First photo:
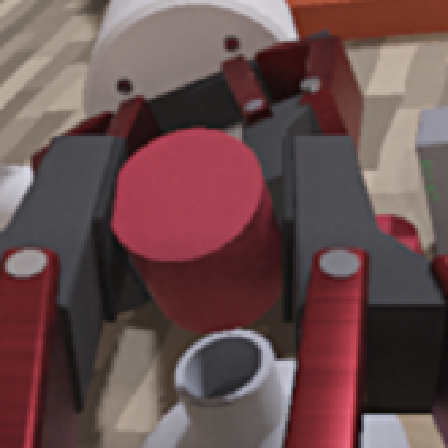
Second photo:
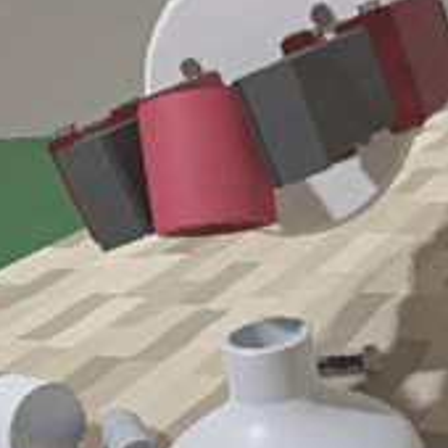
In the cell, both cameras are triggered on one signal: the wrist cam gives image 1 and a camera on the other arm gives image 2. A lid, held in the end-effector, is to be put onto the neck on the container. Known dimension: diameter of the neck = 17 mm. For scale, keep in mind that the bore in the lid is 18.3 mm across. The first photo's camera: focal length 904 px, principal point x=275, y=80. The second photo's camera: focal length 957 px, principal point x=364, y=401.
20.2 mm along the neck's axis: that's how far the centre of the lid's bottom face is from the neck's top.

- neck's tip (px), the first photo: x=222, y=365
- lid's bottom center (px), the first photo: x=220, y=269
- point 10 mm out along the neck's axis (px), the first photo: x=205, y=321
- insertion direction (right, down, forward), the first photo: [0.25, 0.86, 0.44]
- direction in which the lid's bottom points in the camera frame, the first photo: [0.18, 0.65, 0.74]
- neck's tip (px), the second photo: x=265, y=333
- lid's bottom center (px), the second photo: x=217, y=229
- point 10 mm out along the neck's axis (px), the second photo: x=256, y=282
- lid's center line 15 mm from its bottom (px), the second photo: x=205, y=144
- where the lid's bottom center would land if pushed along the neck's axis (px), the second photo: x=238, y=334
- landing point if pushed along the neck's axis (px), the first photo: x=253, y=363

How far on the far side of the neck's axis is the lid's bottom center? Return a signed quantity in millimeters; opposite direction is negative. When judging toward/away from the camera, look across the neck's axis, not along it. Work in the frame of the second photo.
2.2

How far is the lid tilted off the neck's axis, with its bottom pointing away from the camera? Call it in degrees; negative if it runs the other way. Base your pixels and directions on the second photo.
-21.0

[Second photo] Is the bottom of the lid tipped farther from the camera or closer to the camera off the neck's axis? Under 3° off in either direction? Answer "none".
closer

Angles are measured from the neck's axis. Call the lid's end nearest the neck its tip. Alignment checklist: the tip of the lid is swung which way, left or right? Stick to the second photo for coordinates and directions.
left

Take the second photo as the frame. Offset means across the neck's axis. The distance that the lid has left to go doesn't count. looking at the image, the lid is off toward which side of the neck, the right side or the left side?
the left side

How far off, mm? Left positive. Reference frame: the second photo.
5.0 mm

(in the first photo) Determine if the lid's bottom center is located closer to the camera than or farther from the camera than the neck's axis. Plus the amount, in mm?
2.3 mm closer

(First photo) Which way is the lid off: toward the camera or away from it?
Toward the camera, 2.3 mm.
